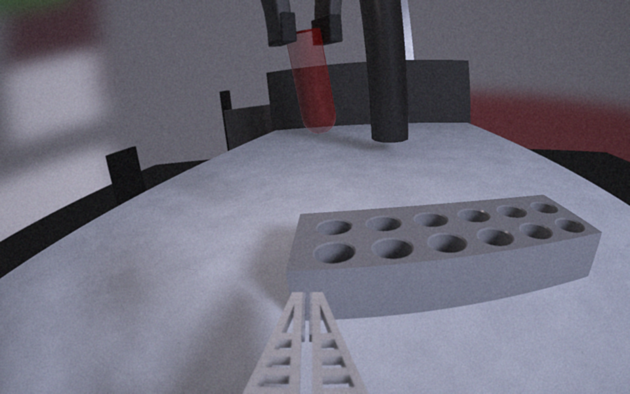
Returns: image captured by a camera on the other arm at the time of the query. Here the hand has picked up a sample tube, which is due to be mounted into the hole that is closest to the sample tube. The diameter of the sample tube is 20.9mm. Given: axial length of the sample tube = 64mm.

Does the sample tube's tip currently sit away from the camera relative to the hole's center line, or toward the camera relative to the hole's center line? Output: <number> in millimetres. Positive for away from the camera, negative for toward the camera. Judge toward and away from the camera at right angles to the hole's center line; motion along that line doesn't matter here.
4.1

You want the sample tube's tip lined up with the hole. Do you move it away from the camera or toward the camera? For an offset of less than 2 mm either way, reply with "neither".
Toward

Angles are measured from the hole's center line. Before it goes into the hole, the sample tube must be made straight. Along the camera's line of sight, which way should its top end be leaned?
Away from the camera

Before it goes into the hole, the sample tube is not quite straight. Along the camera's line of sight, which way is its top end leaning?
Toward the camera

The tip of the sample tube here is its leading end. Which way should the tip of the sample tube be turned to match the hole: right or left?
Left

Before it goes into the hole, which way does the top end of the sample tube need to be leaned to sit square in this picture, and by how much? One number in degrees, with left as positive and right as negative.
-5°
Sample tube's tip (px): (321, 132)
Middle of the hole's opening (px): (334, 226)
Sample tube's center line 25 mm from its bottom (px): (314, 94)
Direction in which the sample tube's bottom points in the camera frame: [0.18, 0.87, 0.45]
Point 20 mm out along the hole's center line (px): (331, 199)

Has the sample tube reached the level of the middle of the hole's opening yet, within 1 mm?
No
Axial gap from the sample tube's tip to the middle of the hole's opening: 63.4 mm
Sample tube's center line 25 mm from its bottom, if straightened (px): (318, 93)
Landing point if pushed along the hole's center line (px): (329, 224)
